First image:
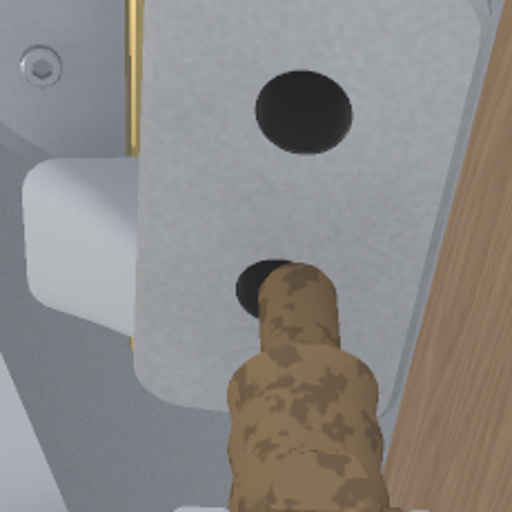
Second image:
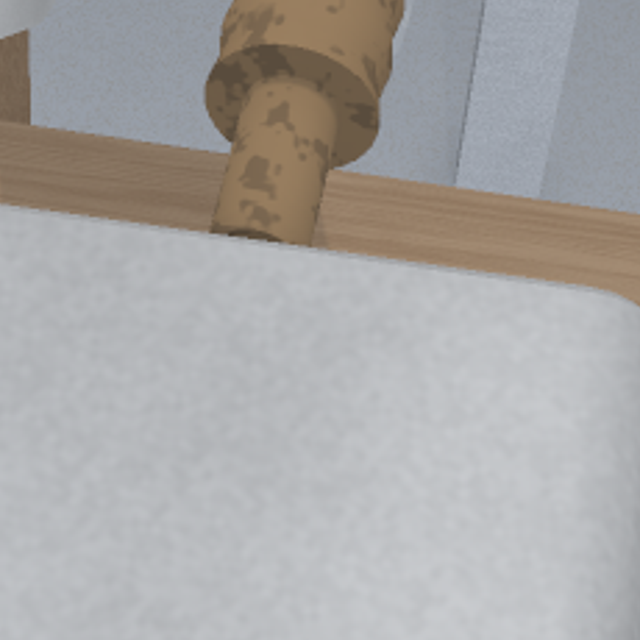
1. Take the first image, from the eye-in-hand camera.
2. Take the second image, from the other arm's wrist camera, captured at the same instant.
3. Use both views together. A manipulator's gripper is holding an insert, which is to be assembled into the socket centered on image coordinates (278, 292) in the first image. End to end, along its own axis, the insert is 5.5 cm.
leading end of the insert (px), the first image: x=297, y=286
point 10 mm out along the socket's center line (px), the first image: x=273, y=368
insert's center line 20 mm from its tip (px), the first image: x=307, y=470
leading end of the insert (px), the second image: x=255, y=256
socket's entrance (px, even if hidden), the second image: x=353, y=361
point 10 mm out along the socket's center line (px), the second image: x=375, y=226
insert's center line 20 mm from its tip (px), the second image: x=311, y=29
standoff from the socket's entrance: 7.2 mm
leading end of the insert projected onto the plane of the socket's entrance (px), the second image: x=237, y=354
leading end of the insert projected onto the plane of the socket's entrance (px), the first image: x=300, y=231

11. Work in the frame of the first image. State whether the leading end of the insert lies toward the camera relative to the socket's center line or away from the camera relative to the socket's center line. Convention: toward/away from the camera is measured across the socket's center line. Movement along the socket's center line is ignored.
toward

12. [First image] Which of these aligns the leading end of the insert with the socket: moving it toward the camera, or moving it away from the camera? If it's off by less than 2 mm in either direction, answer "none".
away

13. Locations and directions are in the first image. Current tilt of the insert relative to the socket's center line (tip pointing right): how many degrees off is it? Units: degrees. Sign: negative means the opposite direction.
-4.5

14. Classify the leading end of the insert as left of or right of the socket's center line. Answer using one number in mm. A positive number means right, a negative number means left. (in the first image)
+1.6

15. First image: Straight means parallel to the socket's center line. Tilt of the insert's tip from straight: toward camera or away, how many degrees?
Toward, 2.5°

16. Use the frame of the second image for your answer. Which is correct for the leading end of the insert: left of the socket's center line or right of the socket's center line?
left

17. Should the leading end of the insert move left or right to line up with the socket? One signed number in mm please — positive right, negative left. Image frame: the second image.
+7.2

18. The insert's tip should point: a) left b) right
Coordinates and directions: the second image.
b

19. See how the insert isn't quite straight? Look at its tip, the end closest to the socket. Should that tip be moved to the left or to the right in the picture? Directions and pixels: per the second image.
Right
